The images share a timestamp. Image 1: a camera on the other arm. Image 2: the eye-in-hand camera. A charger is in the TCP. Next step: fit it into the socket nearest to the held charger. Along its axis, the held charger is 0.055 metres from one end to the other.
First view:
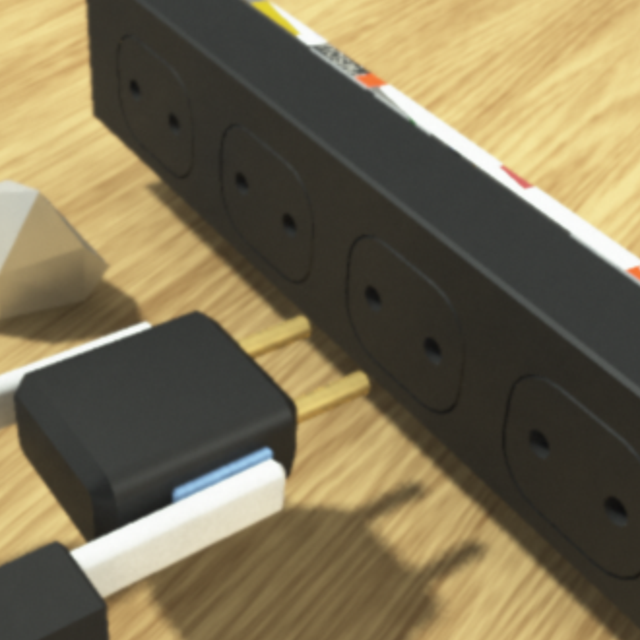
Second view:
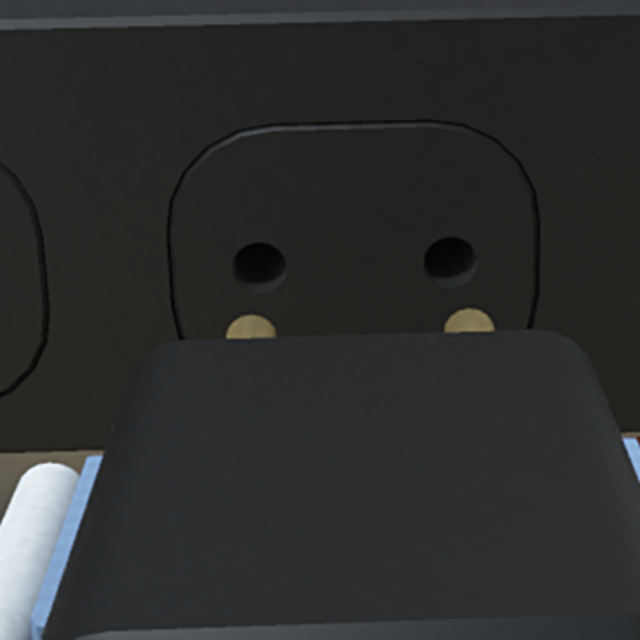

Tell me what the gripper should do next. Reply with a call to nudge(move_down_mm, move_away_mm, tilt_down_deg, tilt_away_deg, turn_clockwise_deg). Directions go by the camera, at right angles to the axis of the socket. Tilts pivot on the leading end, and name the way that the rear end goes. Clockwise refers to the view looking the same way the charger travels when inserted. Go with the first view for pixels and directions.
nudge(-0.1, 0.3, 0, 0, 0)
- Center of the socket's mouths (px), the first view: (402, 323)
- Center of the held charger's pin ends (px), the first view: (334, 352)
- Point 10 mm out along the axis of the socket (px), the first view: (360, 341)
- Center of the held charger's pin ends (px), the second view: (360, 332)
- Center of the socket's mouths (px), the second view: (355, 265)
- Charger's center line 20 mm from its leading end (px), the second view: (363, 449)
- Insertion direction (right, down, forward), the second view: [-0.04, -0.27, 0.96]
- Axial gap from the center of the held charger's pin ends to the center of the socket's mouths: 16 mm
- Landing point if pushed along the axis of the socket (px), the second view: (357, 263)
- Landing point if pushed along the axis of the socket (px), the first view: (403, 324)
